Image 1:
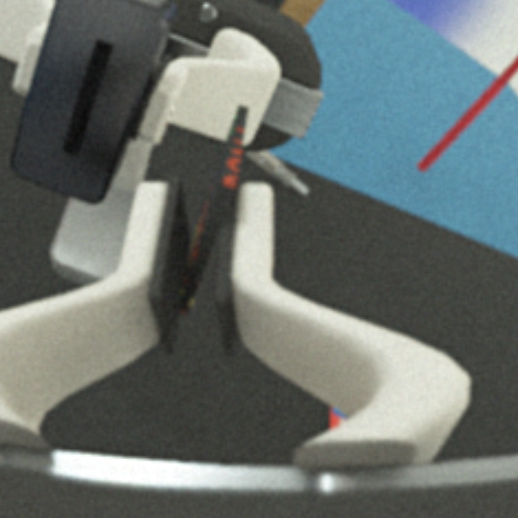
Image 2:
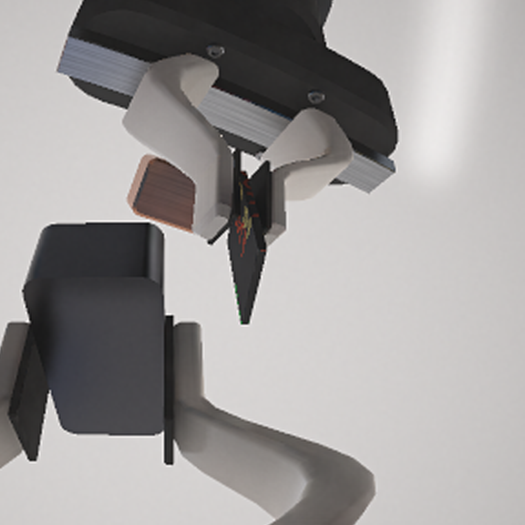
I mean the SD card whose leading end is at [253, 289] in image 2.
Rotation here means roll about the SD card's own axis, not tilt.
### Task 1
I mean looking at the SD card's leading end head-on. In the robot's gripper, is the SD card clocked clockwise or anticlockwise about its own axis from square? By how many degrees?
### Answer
Anticlockwise, 20 degrees
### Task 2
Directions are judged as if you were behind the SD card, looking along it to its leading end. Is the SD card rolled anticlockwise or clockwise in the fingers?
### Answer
Clockwise
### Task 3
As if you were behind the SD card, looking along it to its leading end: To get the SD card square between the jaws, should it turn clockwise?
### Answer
No
